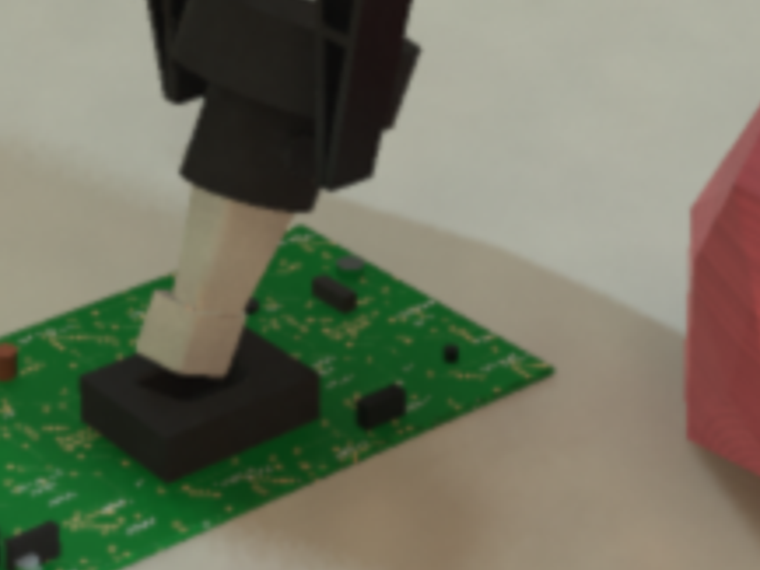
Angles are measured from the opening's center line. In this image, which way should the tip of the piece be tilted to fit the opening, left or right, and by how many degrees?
Right, 20 degrees

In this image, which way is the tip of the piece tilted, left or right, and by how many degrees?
Left, 20 degrees

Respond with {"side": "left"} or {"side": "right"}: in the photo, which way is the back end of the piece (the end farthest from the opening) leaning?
{"side": "right"}

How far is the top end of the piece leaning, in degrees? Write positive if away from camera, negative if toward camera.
+14°

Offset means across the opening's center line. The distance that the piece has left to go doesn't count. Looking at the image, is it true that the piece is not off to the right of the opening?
Yes

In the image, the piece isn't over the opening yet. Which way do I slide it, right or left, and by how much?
Right, 2.4 mm

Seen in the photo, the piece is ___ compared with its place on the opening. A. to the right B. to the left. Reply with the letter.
B

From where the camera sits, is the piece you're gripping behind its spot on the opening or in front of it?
In front
